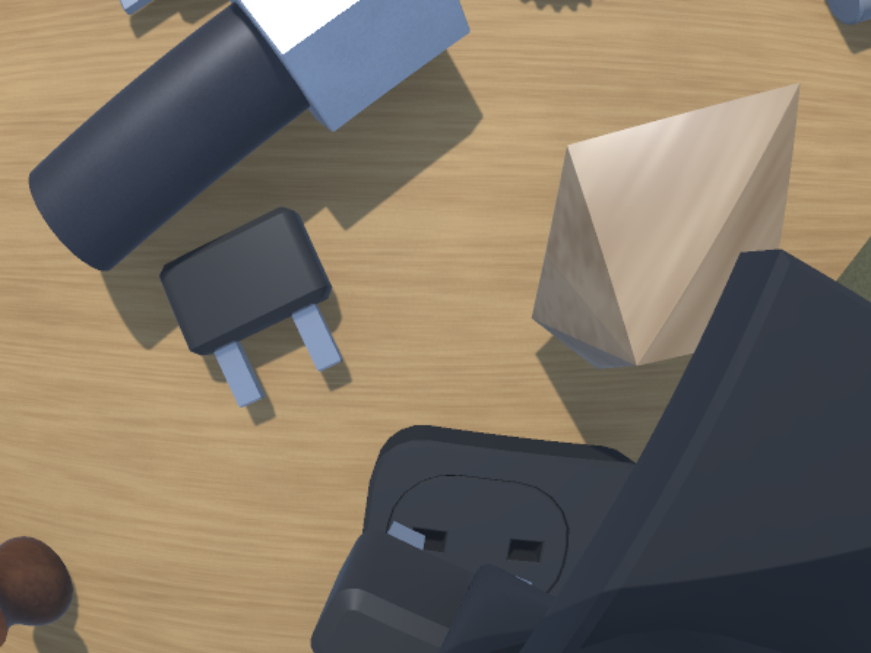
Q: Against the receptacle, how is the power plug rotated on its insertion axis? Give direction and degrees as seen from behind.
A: Clockwise 18.5°
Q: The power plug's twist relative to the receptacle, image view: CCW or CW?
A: CW
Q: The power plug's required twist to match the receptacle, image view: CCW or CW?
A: CCW
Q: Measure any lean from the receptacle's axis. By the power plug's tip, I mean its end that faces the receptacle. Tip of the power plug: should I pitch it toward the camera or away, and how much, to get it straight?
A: Away, 3.4°
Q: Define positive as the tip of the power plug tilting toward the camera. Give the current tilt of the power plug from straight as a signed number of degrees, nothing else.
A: 3.4
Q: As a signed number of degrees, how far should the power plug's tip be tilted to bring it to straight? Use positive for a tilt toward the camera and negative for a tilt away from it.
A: -3.4°
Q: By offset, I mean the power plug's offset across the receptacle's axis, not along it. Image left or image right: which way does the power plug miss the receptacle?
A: Image left
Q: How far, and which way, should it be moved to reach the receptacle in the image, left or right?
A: 4.2 mm right
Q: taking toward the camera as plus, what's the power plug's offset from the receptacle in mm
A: +7.6 mm
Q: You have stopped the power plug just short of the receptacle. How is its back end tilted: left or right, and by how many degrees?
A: Left, 3.7°
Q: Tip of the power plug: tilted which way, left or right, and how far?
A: 3.7° to the right
